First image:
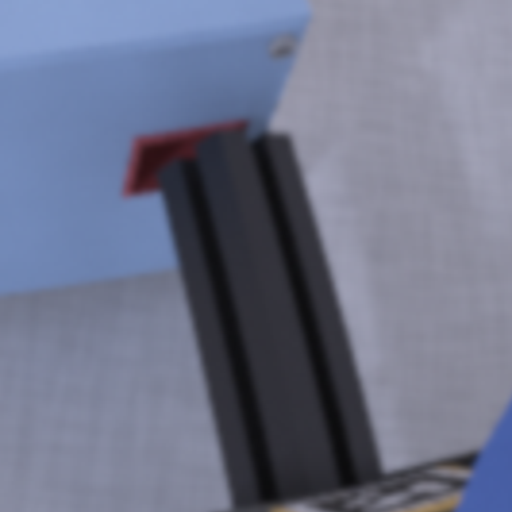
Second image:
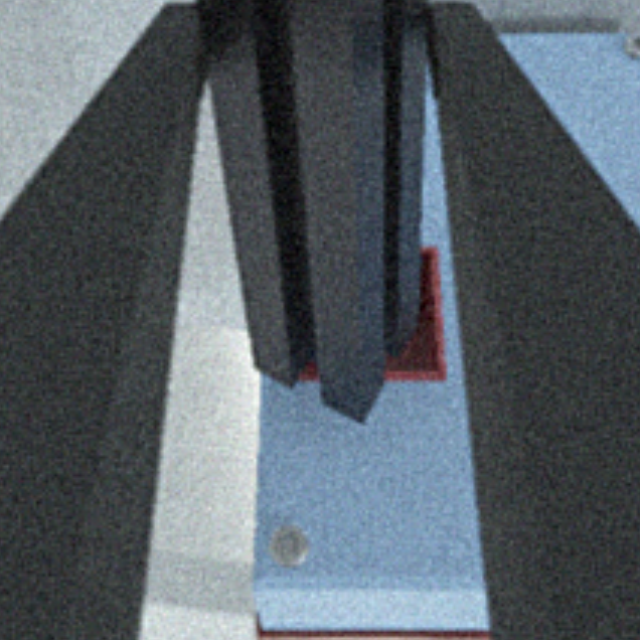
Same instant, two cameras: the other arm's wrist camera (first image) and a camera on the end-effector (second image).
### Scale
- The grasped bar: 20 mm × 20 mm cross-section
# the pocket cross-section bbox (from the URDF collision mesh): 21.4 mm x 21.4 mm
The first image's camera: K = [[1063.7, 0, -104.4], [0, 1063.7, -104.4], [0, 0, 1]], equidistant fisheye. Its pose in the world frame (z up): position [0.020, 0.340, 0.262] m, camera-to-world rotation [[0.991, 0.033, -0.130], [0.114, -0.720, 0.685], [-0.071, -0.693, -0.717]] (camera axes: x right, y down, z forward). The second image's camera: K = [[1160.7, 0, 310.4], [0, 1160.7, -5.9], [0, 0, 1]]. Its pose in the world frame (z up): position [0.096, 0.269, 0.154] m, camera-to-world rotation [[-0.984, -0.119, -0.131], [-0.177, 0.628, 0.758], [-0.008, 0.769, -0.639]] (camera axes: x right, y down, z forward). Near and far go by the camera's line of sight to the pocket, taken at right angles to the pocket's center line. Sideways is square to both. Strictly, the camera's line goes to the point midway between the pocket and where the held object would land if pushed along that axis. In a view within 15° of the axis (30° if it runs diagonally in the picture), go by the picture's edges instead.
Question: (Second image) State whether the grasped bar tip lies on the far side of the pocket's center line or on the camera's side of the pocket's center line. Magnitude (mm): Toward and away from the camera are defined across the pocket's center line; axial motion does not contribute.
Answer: camera's side, 8.0 mm
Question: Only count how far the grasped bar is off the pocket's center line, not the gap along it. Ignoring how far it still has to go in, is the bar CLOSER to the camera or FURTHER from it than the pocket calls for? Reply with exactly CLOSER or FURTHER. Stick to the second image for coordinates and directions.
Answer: CLOSER
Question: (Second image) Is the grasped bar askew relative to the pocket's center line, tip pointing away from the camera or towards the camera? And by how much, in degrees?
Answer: towards, 7°
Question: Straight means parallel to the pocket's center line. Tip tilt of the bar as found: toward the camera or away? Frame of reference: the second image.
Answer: As found, the tip is tilted 7° toward the camera.
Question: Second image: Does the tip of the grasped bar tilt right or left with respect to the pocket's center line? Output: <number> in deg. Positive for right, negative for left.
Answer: 1
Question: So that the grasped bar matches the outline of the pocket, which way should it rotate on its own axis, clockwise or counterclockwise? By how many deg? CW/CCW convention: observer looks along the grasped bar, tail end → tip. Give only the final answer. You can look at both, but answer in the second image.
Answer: counterclockwise, 29°
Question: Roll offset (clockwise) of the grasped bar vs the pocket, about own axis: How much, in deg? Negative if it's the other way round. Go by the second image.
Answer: 29
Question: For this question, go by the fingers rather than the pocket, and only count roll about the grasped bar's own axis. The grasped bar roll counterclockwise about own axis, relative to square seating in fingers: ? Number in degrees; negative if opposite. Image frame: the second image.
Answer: -29
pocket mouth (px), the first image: [184, 163]
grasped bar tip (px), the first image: [222, 153]
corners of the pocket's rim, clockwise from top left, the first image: [141, 145], [242, 128], [224, 179], [129, 195]
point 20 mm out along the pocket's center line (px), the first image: [207, 248]
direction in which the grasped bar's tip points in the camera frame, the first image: [-0.12, -0.79, 0.61]
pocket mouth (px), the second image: [372, 309]
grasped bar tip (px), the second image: [336, 346]
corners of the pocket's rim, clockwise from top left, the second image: [309, 252], [431, 252], [438, 370], [308, 370]
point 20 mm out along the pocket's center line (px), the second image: [373, 254]
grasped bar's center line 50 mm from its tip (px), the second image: [325, 154]
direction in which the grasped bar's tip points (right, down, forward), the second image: [0.05, 0.72, 0.69]
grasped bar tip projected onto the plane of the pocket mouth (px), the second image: [337, 354]
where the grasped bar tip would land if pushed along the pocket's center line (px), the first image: [218, 139]
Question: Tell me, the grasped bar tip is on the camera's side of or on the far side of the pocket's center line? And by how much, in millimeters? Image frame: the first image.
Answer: camera's side, 5.8 mm
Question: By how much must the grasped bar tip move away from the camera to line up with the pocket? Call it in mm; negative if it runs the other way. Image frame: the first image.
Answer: 5.8
